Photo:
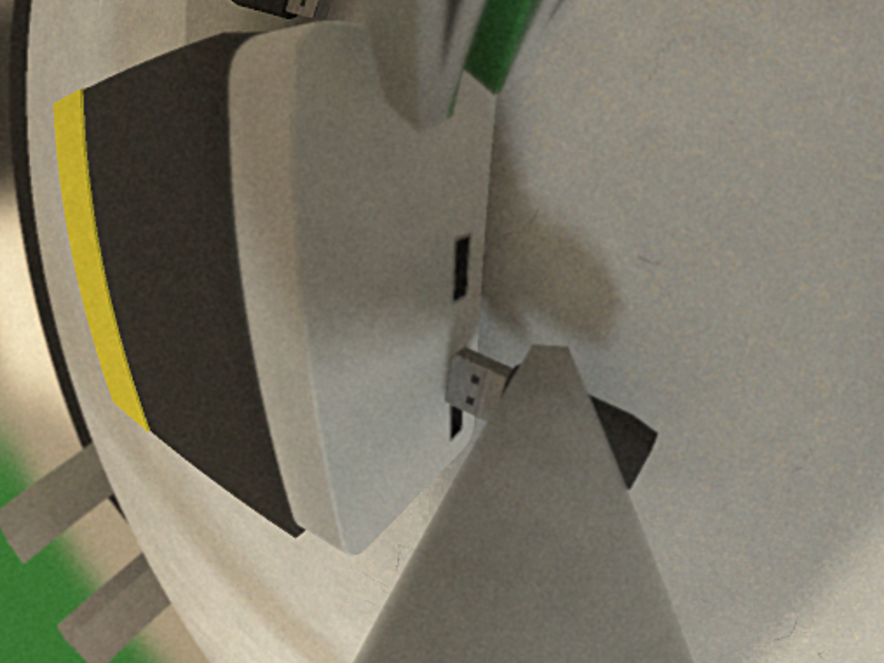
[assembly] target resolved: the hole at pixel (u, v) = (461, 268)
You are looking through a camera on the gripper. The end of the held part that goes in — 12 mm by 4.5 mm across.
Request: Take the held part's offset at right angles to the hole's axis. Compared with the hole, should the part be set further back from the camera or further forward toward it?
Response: Further forward
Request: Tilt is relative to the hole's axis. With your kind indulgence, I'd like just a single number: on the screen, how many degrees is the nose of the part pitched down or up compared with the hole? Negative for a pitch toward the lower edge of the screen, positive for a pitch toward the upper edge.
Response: +6.7°
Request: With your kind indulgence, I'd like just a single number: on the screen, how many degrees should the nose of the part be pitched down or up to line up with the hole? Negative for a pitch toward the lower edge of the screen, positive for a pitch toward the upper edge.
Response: -6.7°
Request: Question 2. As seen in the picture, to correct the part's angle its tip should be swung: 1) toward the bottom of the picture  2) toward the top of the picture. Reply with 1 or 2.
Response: 1
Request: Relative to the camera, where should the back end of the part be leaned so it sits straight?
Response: Toward the camera
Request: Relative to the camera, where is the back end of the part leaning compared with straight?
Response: Away from the camera
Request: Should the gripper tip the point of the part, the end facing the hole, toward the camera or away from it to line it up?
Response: Away from it
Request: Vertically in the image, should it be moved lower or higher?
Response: Higher
